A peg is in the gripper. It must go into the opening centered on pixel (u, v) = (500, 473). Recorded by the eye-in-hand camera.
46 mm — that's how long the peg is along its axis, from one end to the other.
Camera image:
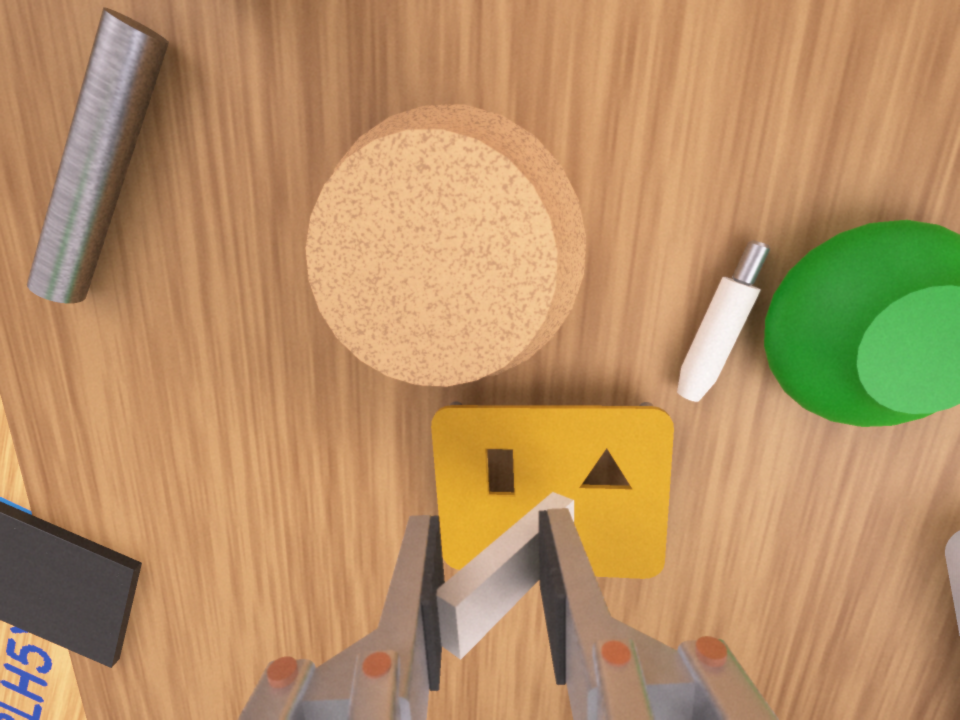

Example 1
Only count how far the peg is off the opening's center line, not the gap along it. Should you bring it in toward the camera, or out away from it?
In toward the camera

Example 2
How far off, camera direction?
4.1 mm too far from the camera.

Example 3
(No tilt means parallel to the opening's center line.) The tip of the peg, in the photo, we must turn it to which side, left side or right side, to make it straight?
left

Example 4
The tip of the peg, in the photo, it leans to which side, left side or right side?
right

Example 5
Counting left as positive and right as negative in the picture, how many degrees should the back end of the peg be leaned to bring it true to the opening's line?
-33°

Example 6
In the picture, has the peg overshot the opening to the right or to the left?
It has overshot to the right.

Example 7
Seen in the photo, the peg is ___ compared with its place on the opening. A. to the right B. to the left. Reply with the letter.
A

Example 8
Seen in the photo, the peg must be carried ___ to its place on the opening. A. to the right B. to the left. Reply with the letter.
B

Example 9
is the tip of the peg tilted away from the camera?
no
